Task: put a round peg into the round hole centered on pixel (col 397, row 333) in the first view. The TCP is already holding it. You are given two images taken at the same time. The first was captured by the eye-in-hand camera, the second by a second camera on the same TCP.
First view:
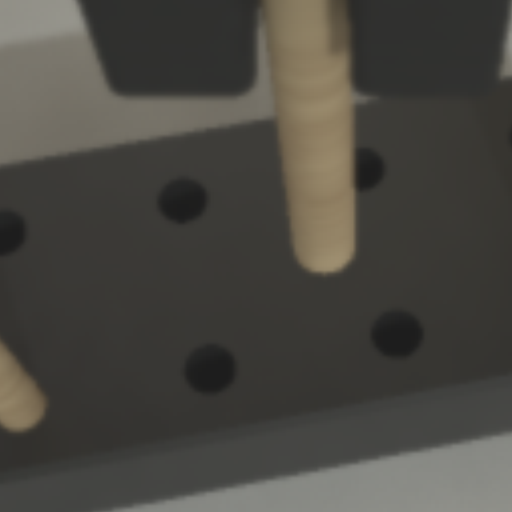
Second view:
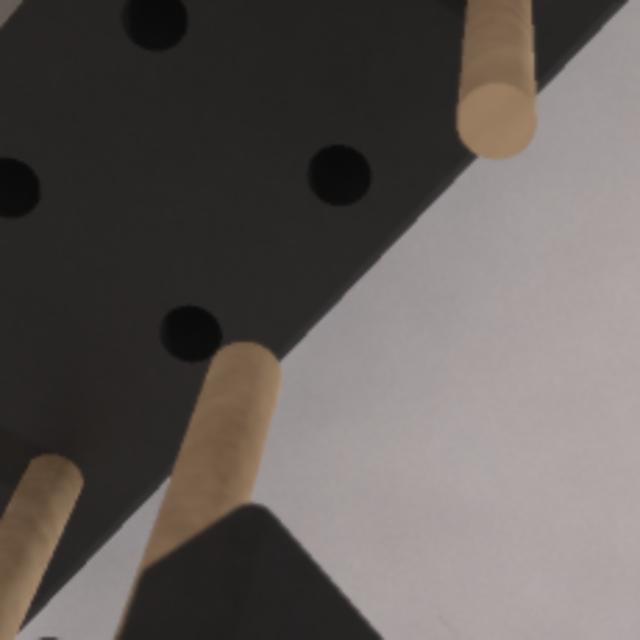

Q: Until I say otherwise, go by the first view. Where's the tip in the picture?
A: [324, 244]
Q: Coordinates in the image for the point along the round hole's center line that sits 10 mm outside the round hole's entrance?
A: [398, 307]
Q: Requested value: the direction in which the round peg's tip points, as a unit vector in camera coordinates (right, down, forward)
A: [0.00, 0.38, 0.93]
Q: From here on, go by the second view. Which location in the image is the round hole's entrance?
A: [339, 175]
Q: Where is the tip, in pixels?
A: [245, 375]
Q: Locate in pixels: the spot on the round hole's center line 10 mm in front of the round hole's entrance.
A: [330, 208]
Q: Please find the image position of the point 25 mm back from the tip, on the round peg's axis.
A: [202, 515]
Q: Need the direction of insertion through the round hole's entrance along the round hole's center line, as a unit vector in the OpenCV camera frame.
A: [0.02, -0.39, 0.92]
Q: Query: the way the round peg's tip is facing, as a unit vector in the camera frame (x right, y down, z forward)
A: [0.02, -0.39, 0.92]
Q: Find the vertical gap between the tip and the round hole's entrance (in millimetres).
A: 35 mm
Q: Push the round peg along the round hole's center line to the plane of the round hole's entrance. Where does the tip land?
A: [289, 235]
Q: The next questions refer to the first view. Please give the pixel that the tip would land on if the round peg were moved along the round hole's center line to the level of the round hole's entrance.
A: [332, 349]
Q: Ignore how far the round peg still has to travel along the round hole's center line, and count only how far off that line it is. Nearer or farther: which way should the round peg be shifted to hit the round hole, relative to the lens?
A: Farther
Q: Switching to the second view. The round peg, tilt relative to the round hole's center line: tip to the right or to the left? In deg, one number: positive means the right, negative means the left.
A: 0
